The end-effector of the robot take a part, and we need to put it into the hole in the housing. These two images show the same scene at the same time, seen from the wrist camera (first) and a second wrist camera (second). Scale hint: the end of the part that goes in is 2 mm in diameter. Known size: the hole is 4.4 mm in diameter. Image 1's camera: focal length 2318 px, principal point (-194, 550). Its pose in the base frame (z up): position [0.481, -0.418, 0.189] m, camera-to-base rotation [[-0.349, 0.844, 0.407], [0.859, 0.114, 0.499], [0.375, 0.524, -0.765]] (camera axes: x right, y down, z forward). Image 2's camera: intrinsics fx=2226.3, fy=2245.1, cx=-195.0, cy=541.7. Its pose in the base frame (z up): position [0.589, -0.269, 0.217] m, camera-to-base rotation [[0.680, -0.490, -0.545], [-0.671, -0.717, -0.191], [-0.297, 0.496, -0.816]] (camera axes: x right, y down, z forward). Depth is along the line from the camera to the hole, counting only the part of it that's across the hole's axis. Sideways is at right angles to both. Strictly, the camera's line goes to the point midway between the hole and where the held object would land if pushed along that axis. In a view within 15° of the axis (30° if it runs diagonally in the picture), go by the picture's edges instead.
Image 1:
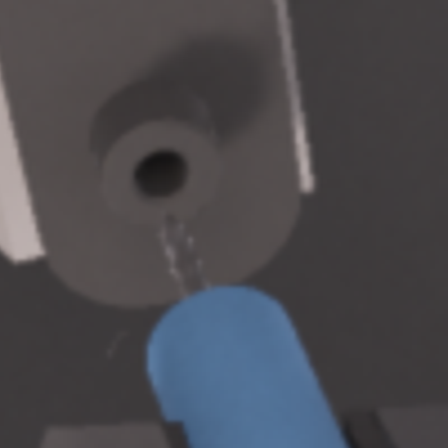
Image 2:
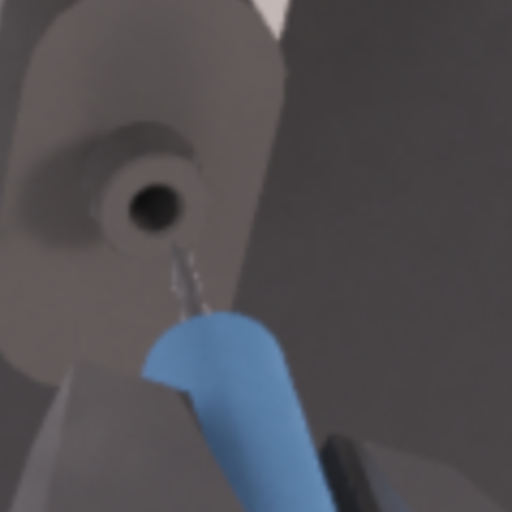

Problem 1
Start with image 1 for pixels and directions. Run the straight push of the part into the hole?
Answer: No. Tilt the part's rear end 3° to the left and 2° away from the viewer, pivoting on its tip. Then guide it straight in.
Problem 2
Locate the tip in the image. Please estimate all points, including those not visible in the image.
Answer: (165, 213)
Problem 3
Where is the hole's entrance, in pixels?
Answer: (162, 176)
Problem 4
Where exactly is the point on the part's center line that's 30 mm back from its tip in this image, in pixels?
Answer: (250, 427)
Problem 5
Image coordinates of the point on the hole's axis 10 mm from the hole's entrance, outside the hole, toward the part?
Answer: (183, 244)
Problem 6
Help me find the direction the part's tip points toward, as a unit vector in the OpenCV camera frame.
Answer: [-0.07, -0.60, 0.80]
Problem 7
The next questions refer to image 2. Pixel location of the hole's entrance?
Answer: (155, 210)
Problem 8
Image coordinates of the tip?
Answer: (174, 242)
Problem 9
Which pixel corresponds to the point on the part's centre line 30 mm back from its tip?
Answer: (234, 448)
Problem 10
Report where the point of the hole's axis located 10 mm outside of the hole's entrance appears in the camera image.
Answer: (178, 265)
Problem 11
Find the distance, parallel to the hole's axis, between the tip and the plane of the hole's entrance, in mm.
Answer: 5.5 mm
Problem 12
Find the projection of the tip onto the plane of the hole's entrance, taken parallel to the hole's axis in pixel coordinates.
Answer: (162, 213)
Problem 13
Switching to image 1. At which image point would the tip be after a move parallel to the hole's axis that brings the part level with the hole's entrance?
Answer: (154, 176)
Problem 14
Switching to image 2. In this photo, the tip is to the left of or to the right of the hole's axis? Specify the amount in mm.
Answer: Right, 0.5 mm
